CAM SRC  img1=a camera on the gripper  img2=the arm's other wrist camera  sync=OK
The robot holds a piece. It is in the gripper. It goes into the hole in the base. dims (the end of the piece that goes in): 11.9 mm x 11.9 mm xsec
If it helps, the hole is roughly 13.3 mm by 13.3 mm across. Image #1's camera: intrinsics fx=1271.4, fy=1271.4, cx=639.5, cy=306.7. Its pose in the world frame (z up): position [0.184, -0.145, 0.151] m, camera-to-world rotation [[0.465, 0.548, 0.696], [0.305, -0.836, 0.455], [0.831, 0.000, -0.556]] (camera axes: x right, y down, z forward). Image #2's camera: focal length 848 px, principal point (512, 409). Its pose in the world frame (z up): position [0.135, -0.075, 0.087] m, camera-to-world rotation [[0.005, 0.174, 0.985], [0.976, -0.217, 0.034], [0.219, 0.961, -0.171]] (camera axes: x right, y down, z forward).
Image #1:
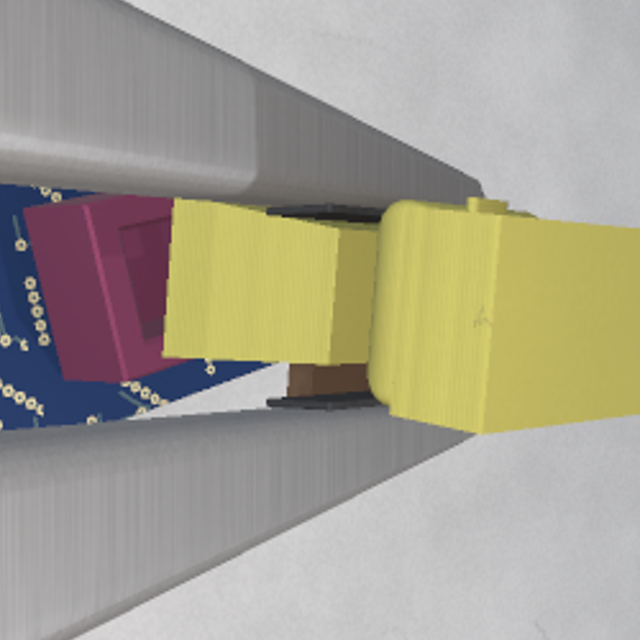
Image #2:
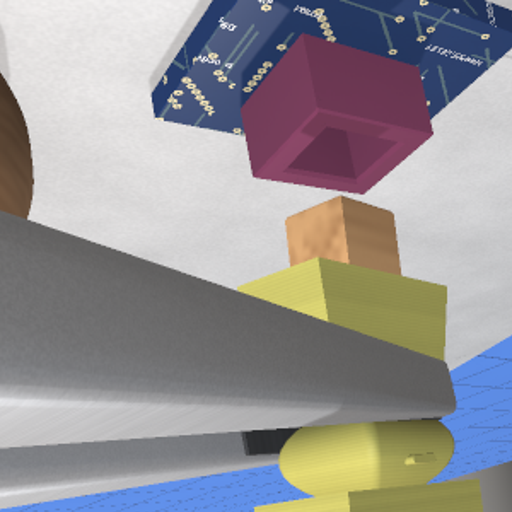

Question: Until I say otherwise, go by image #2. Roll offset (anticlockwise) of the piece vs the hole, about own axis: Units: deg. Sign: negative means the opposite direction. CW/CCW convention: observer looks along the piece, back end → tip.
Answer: -15
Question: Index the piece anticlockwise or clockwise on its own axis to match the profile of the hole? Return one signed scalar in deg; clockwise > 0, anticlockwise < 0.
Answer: -15
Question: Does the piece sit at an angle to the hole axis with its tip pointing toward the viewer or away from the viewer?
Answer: toward
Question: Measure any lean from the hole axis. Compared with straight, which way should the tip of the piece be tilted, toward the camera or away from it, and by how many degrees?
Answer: Away from the camera, 5°
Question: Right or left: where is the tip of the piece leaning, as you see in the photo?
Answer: right
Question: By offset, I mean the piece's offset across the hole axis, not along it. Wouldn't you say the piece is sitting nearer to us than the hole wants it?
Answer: Yes
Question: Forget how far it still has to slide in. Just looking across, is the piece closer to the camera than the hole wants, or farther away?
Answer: closer
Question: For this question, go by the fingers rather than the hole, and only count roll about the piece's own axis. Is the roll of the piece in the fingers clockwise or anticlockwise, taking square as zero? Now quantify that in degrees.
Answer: 0 degrees
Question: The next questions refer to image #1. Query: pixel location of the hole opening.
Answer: (182, 273)
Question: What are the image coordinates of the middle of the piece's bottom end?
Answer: (212, 268)
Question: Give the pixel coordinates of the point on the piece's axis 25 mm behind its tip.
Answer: (368, 290)
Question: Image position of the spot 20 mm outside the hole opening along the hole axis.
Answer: (292, 271)
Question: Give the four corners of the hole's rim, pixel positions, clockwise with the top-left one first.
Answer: (123, 231), (214, 210), (236, 312), (148, 340)
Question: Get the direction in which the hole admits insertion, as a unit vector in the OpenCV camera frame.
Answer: [-0.83, 0.00, 0.56]
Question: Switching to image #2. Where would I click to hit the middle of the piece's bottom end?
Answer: (339, 214)
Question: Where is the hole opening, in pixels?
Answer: (343, 157)
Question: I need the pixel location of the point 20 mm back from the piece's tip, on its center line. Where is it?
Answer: (354, 339)
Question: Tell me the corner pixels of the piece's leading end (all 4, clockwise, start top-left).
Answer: (287, 217), (340, 195), (390, 211), (339, 231)
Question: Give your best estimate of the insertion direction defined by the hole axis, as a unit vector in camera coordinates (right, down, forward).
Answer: [-0.22, -0.96, 0.17]
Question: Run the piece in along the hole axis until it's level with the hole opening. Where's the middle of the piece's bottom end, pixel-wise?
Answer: (326, 149)
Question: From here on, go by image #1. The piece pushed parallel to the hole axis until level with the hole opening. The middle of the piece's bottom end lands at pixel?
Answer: (153, 269)
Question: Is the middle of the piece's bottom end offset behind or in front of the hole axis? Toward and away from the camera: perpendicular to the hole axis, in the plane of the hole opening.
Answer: in front
